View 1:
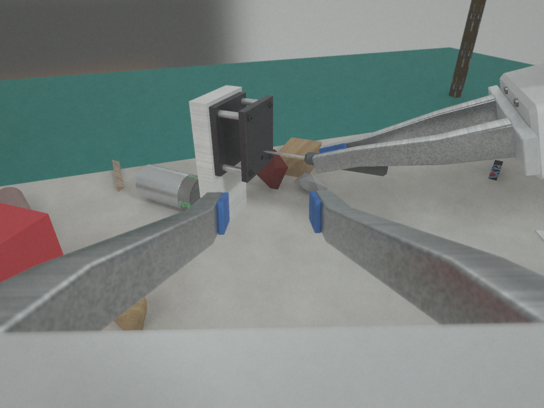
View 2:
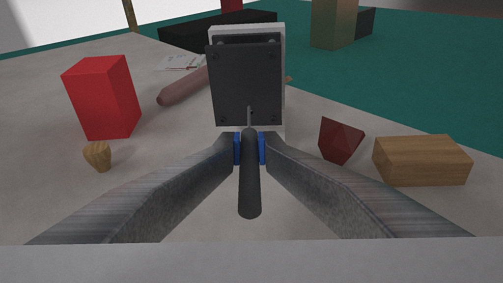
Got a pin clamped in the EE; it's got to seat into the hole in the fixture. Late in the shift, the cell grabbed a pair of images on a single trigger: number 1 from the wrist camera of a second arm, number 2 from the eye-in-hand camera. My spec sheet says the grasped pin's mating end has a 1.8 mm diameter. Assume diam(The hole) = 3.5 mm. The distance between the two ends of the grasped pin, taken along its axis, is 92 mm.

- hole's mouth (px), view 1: (262, 157)
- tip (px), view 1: (263, 151)
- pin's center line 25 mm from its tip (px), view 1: (294, 155)
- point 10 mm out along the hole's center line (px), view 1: (274, 160)
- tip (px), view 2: (249, 105)
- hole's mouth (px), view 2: (250, 112)
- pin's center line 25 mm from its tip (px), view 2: (249, 125)
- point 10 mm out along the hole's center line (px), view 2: (249, 120)
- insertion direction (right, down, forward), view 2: [0.06, -0.55, 0.83]
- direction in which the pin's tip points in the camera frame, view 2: [-0.01, -0.55, 0.84]
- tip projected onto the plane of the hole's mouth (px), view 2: (249, 104)
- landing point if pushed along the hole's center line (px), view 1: (261, 150)

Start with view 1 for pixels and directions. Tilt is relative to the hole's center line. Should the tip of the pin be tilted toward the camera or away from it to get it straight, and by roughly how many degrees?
Away from the camera, 4°

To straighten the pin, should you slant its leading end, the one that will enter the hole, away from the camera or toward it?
away

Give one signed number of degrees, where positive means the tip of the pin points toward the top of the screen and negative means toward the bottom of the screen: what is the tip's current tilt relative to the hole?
-2

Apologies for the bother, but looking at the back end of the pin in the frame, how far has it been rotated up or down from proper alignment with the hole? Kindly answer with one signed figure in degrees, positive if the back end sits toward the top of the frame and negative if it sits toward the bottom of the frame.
+2°

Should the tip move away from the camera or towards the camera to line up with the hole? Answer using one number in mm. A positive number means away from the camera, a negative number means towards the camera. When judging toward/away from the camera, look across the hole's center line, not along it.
3

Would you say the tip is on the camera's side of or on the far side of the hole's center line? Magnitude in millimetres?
3 mm to the camera's side
